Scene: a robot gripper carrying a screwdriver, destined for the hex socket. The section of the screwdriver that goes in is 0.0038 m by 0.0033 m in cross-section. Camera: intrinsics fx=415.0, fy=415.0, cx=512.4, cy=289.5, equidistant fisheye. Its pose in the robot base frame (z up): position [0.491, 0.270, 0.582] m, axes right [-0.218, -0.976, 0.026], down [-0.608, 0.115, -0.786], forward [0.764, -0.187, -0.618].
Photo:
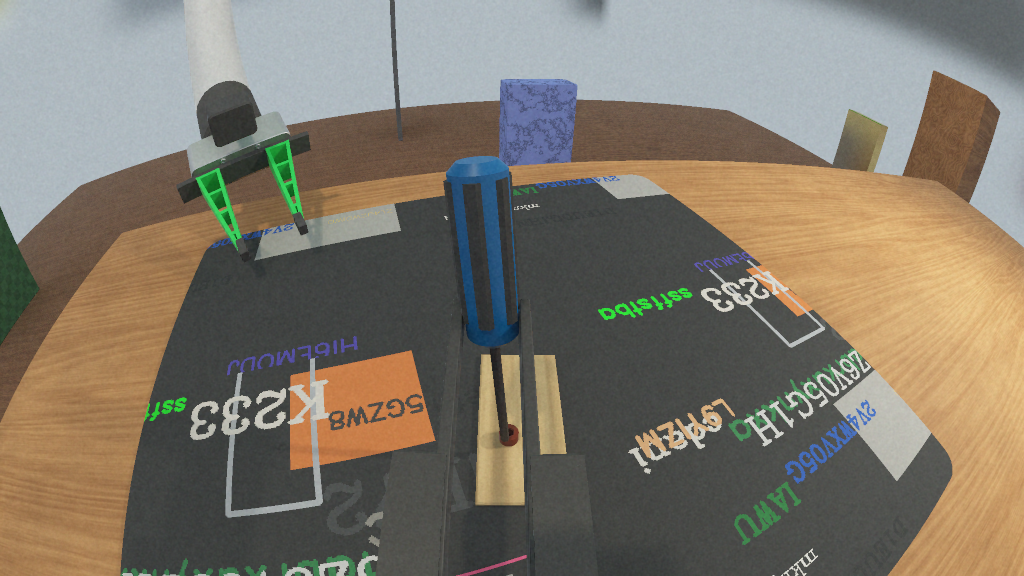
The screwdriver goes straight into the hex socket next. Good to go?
Not yet. Tilt the screwdriver's top 5° right and 10° towards the camera, pivoting on its tip. Turn it 16° counterclockwise, as seen from its top. Move the screwdriver 2 mm right and 5 mm away from the camera. Then slide it straight in.
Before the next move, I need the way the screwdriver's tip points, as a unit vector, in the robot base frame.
[-0.19, -0.05, -0.98]
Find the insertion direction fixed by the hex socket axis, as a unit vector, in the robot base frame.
[0.00, 0.00, -1.00]
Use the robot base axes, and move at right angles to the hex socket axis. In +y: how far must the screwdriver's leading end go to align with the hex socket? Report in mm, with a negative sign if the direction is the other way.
-3
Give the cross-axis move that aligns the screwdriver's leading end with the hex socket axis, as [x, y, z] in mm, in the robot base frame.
[4.8, -2.8, 0.0]
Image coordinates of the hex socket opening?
[508, 432]
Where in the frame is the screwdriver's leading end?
[505, 439]
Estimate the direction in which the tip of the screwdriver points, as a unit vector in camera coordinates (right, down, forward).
[0.06, 0.88, 0.47]
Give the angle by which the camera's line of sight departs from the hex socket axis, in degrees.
32°
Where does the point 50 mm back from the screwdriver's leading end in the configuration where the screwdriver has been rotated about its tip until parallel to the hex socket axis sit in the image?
[506, 363]
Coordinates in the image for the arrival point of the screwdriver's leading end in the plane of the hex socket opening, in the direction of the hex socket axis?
[505, 442]
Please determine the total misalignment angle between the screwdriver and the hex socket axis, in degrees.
11°
